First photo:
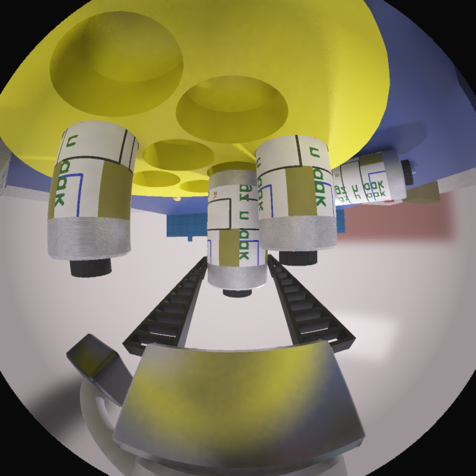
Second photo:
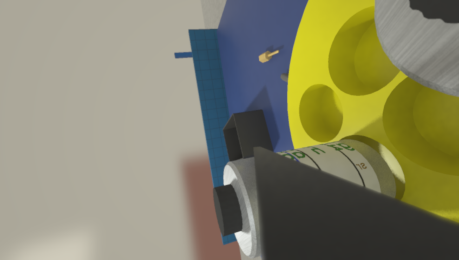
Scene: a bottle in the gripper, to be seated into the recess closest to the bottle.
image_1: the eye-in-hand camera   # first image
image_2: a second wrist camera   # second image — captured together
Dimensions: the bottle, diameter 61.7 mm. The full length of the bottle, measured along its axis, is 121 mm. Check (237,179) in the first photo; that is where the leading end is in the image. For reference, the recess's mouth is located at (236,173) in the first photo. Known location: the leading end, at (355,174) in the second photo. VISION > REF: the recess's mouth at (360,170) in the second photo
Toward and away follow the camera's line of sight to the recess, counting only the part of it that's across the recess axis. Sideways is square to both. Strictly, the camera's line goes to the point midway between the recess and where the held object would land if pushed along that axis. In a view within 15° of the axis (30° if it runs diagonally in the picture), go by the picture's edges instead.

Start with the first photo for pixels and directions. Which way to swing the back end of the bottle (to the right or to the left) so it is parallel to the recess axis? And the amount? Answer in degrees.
Right, 2°

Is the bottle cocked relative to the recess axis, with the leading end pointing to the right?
Yes

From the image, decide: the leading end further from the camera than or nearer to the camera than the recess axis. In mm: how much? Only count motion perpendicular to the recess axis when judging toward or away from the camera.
Nearer, 0.7 mm

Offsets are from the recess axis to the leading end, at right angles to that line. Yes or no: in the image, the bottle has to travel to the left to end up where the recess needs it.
Yes

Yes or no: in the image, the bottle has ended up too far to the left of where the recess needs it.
No

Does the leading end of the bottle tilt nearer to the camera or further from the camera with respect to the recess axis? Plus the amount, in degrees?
Further, 1°

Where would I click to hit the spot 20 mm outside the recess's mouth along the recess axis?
(236,190)

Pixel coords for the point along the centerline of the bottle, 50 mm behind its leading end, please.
(237,225)

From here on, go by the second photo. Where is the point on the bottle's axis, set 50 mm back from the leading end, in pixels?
(306,187)

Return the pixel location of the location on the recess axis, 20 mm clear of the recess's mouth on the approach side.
(342,175)

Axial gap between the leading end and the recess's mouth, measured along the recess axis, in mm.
7.2 mm

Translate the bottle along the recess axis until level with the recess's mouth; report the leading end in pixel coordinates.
(361,172)

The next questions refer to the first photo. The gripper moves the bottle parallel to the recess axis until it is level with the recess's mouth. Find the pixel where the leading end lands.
(237,172)
